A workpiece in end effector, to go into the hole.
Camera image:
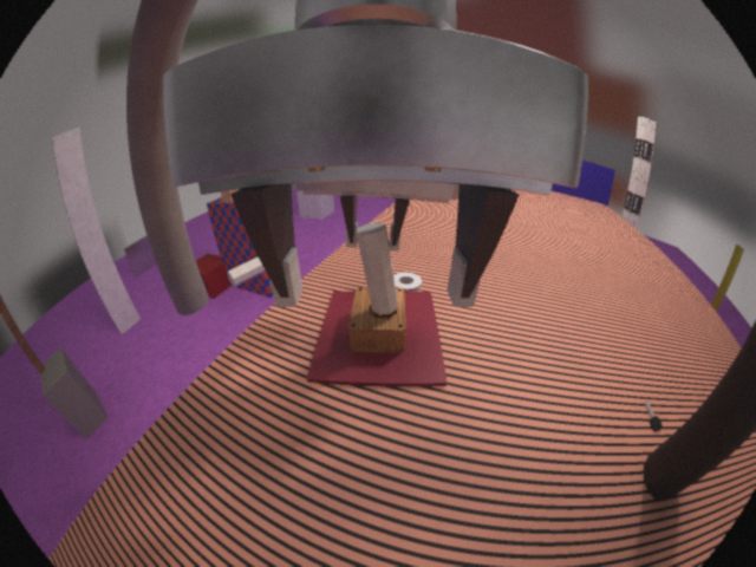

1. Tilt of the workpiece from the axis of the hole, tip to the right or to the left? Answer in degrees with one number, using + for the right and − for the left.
8
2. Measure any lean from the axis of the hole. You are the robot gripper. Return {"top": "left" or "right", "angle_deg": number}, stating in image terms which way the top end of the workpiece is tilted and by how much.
{"top": "left", "angle_deg": 8}
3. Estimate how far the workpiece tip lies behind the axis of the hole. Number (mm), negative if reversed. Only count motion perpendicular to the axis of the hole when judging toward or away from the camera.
-4.0
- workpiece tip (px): (385, 306)
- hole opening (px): (382, 309)
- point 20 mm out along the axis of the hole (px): (382, 294)
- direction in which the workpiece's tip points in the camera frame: [0.15, 0.84, 0.53]
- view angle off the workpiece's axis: 53°
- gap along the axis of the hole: 7.6 mm
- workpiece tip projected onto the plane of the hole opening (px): (385, 311)
